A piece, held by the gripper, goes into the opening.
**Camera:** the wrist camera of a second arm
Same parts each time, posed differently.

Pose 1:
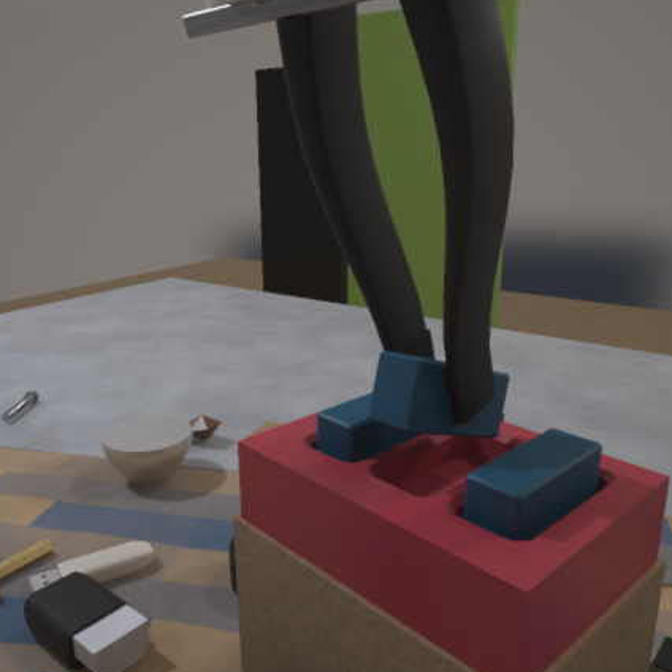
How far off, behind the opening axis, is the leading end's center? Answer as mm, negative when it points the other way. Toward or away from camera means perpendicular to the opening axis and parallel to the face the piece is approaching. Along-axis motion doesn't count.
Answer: -3

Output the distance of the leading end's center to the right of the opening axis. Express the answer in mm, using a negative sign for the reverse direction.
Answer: -5

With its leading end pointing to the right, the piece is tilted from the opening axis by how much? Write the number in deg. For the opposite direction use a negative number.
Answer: -8

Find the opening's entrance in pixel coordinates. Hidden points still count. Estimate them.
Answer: [449, 456]

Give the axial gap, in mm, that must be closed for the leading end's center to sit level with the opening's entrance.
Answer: 10 mm

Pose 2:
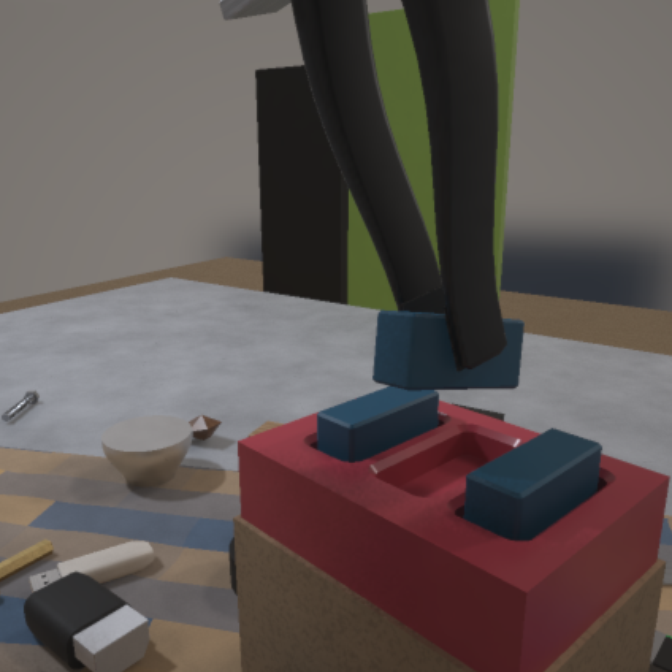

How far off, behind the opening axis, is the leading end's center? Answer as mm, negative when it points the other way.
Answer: -4

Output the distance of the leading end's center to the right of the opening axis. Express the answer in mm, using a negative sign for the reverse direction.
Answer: -2

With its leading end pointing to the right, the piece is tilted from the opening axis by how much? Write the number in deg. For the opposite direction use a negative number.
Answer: -2

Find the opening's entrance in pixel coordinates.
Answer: [449, 456]

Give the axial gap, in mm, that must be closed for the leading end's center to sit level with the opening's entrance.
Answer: 24 mm

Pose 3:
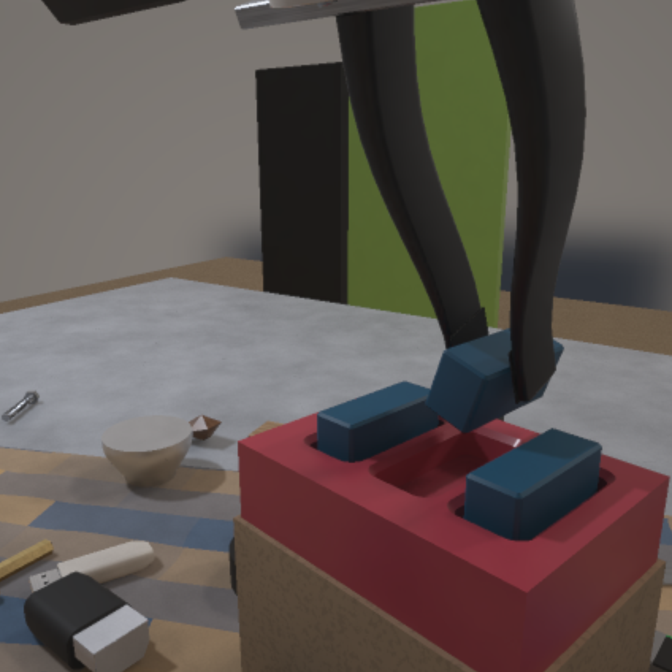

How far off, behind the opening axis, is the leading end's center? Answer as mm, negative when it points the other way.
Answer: 15

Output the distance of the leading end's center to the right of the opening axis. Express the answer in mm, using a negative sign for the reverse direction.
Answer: 10

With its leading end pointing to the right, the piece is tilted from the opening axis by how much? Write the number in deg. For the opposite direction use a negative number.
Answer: -15

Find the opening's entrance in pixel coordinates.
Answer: [449, 456]

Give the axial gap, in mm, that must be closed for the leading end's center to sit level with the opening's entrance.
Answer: 13 mm

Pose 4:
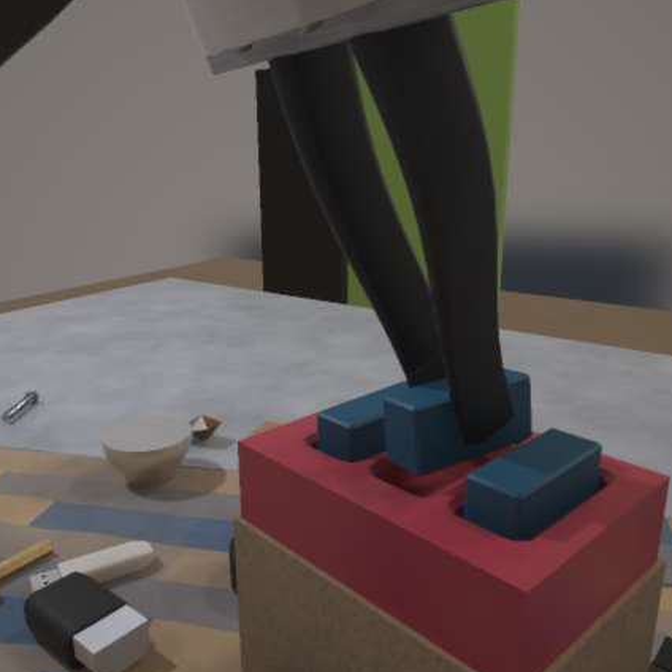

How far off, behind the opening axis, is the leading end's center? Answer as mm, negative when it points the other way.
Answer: -2

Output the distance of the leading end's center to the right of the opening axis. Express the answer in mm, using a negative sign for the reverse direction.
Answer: 3

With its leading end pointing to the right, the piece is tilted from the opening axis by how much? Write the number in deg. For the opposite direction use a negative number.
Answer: 6

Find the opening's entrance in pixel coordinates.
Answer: [449, 456]

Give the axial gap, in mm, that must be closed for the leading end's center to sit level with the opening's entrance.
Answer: 4 mm

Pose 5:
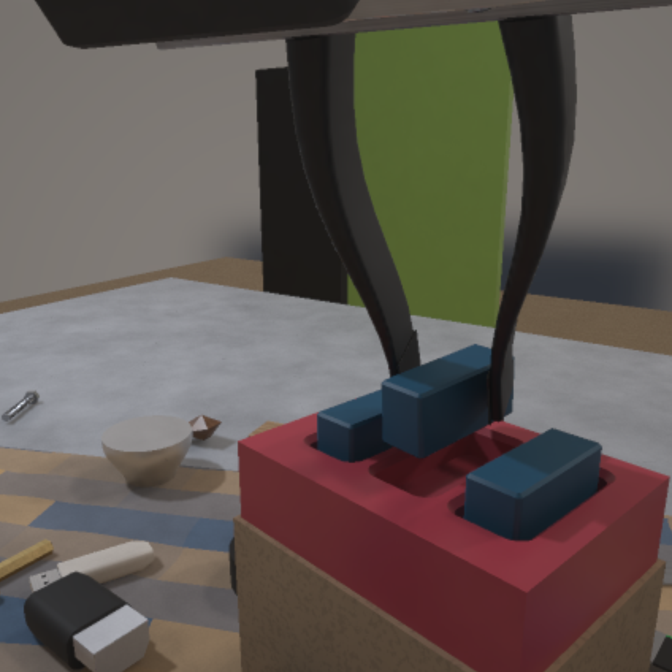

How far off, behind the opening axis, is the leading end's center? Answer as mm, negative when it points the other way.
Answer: 7

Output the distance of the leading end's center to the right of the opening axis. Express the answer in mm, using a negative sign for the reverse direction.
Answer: 0

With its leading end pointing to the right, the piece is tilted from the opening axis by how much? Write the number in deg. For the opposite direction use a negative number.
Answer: 2

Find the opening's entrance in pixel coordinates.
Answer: [449, 456]

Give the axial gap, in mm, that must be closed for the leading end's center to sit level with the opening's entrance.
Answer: 6 mm

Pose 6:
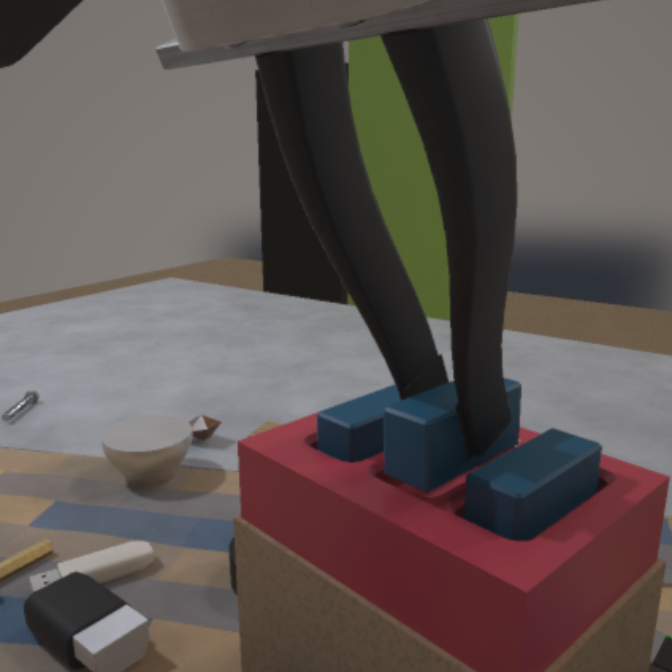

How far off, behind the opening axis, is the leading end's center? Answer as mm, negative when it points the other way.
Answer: -9

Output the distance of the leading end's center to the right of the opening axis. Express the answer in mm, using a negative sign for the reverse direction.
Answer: 1

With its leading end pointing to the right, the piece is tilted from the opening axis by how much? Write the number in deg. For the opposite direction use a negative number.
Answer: 2

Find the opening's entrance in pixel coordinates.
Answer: [449, 456]

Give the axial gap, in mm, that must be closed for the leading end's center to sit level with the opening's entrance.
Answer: 3 mm

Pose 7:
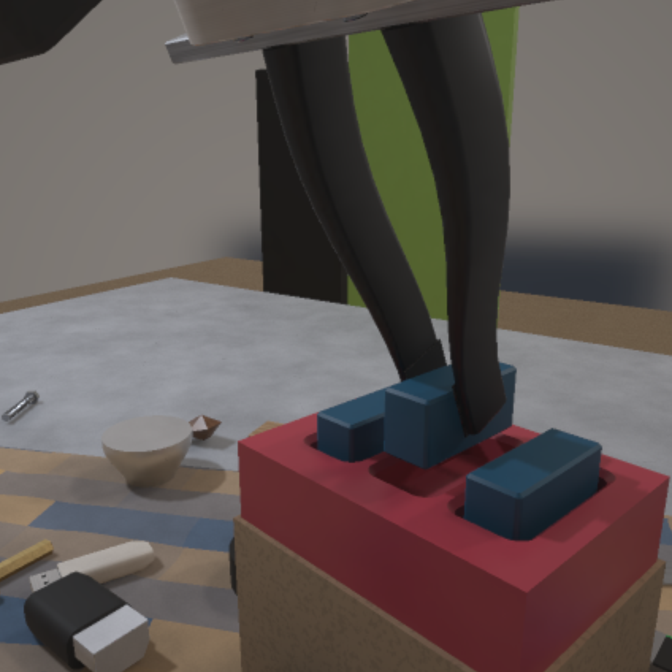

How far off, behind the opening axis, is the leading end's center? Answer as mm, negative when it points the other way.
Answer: 0

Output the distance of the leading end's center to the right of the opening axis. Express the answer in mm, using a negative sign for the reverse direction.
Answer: 0

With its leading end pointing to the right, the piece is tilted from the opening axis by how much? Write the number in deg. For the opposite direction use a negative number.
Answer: 0

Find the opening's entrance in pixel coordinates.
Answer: [449, 456]

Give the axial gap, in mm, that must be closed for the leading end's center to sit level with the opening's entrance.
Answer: 6 mm

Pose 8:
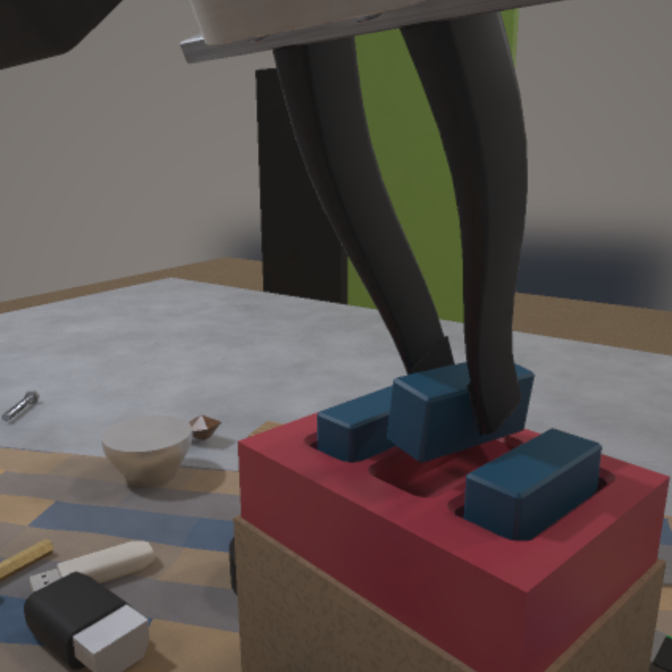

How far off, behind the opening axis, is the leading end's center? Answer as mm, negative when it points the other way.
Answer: 3

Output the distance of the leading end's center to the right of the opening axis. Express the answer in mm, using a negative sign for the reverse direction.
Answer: 2

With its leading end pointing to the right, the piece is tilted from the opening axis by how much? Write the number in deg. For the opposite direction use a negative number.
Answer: -5

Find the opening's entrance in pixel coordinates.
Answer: [449, 456]

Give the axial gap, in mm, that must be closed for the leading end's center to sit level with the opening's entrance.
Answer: 6 mm
